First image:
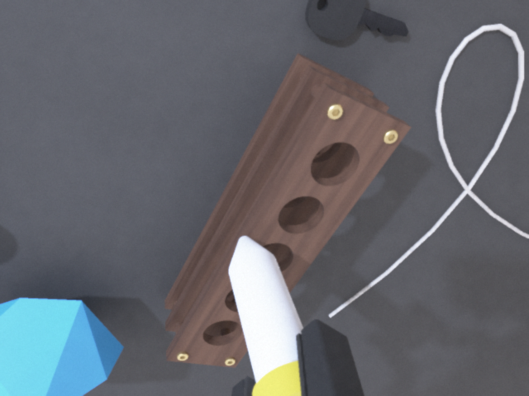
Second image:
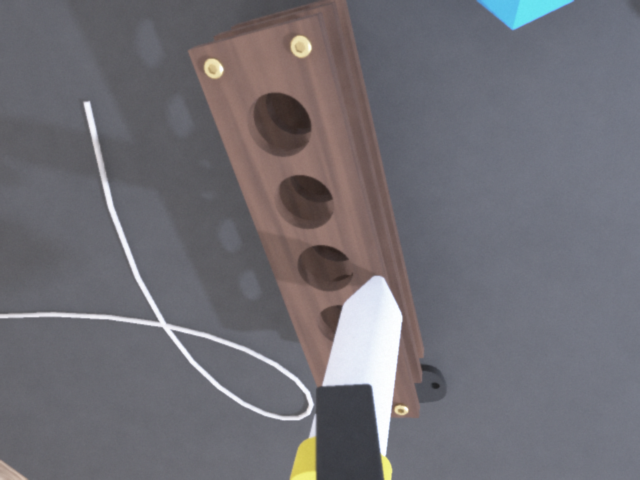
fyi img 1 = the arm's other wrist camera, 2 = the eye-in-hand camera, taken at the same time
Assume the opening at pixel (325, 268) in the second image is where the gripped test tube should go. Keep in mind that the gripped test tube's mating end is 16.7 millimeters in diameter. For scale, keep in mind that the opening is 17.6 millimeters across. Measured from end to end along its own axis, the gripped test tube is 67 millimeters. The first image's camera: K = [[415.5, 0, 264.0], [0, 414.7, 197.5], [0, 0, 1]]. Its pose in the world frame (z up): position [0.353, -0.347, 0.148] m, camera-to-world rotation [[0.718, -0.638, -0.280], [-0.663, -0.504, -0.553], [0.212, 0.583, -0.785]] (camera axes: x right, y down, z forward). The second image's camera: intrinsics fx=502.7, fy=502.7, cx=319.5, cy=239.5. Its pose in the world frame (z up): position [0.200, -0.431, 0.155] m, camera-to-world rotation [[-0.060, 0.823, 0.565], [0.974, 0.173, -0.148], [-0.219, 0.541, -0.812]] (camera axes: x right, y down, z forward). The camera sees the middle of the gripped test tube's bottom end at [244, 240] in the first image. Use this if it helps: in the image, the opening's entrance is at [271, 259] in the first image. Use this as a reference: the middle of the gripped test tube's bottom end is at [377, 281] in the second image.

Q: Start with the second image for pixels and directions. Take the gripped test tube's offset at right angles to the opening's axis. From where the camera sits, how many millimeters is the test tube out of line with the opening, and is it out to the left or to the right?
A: 16.5 mm, to the right

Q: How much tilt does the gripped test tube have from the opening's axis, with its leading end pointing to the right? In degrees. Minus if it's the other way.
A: -1

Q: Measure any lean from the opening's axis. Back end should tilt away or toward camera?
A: toward
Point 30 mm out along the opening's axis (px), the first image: [292, 322]
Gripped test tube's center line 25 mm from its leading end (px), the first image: [259, 289]
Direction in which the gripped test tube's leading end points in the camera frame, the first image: [-0.24, -0.55, 0.80]
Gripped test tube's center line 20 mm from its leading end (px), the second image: [368, 328]
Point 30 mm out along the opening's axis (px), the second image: [300, 337]
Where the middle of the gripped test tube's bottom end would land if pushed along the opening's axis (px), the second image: [378, 280]
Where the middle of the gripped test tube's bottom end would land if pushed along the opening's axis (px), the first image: [244, 239]

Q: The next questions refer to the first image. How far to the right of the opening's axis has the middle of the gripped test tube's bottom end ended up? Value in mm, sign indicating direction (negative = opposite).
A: -8.0

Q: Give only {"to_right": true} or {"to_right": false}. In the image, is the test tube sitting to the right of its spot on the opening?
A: {"to_right": false}

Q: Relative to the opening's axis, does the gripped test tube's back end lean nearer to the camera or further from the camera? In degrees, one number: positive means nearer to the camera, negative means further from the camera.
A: 2

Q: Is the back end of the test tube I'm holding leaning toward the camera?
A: Yes.
